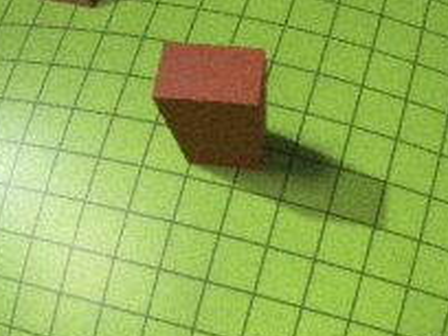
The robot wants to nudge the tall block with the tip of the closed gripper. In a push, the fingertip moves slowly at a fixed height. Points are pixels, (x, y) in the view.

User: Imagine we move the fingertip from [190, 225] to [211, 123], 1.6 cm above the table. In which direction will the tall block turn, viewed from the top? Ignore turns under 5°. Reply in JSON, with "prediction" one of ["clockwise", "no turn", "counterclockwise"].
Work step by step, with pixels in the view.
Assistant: In the view, it goes mostly up.
The center of mass is at [219, 115]. Projected to the push's height, it's at [224, 132].
The push's line passes left of the center of mass.
Pushing up, left of the center of mass, turns it clockwise.
Answer: {"prediction": "clockwise"}
